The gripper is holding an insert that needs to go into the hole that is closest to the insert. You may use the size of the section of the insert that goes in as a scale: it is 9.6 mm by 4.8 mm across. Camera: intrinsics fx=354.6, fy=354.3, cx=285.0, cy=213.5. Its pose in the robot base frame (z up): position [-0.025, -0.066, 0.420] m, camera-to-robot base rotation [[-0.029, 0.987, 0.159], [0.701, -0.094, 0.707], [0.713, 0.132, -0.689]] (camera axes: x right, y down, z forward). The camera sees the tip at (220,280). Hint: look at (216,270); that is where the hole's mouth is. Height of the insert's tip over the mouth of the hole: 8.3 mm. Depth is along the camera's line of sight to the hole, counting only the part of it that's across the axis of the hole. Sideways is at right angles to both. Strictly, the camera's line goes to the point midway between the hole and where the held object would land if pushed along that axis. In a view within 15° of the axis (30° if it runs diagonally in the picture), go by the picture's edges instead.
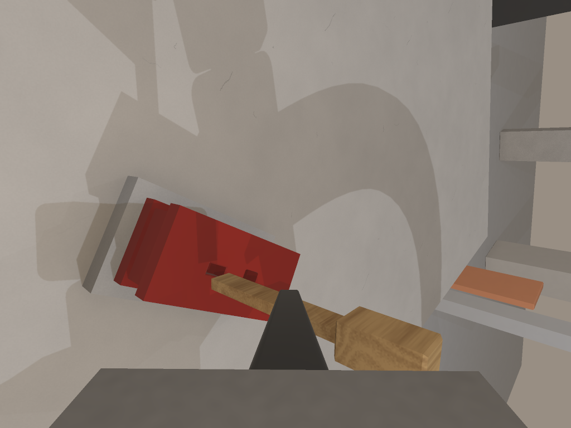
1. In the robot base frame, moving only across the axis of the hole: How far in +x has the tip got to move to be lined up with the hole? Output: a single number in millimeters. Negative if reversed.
-1.6
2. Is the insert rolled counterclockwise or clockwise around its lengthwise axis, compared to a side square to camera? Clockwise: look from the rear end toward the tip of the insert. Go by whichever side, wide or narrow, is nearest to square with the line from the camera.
Counterclockwise
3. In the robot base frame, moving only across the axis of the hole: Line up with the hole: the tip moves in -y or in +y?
+y
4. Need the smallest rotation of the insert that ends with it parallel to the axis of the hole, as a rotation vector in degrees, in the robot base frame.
[4, -1, 0]
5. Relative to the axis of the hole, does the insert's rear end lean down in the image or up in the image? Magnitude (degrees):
Up, 1 degree
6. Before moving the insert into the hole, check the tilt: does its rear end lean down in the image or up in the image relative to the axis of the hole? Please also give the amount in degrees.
Up, 1 degree
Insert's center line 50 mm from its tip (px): (313,318)
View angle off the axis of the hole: 39 degrees
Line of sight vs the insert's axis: 43 degrees
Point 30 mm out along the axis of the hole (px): (260,289)
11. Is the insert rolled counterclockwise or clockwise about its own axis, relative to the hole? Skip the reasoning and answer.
Counterclockwise
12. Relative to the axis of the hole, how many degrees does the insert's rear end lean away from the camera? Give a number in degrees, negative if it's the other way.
4
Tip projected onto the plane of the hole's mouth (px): (209,276)
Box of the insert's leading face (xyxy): [211, 272, 229, 289]
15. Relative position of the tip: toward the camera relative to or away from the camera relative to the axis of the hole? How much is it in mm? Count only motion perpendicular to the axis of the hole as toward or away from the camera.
Toward, 2.5 mm
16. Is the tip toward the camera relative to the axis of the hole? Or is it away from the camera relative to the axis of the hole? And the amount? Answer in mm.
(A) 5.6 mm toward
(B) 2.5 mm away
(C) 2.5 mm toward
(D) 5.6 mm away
C
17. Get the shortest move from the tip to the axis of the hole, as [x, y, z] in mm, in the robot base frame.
[-1.6, 3.9, 0.0]
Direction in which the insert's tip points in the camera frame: [-0.76, -0.14, 0.64]
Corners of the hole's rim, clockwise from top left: (210,262), (226,267), (223,278), (206,273)
